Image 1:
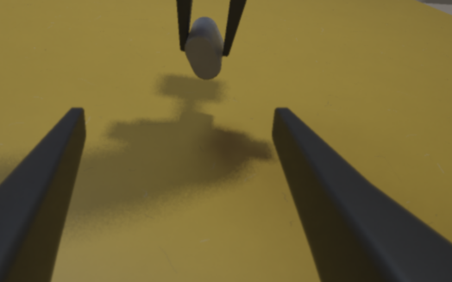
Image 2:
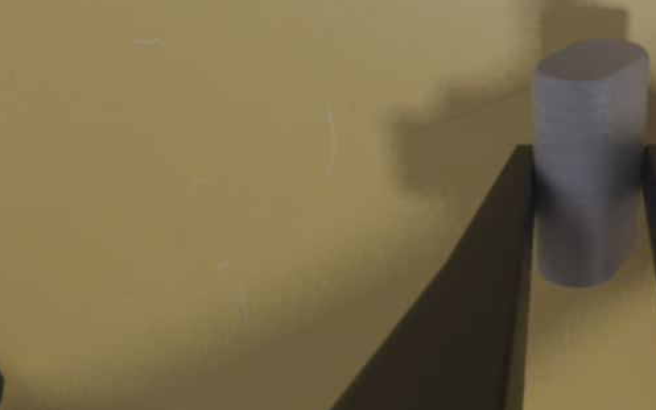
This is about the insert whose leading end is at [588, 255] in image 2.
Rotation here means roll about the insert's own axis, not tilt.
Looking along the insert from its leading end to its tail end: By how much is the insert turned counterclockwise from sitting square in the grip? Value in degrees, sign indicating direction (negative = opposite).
31

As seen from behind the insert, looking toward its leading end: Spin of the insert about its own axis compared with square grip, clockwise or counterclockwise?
clockwise

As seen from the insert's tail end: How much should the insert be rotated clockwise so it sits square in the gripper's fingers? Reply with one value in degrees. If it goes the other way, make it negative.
-31
